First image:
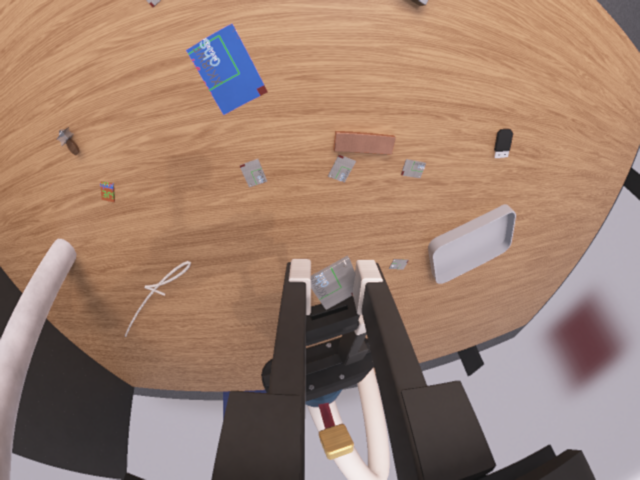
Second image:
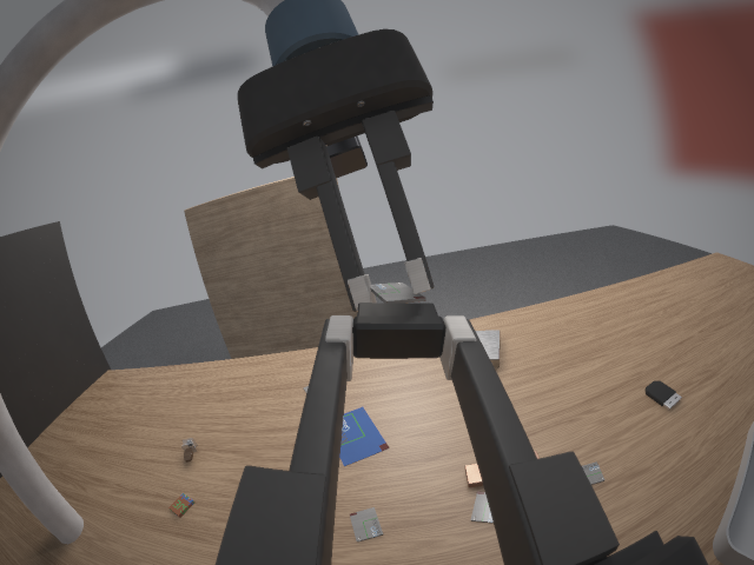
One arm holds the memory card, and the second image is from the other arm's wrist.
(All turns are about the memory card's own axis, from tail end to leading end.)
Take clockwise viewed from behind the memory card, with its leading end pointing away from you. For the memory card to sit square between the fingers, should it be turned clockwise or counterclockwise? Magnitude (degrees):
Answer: 22° clockwise
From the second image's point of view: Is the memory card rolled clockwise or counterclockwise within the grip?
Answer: clockwise
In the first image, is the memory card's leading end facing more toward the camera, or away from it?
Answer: away
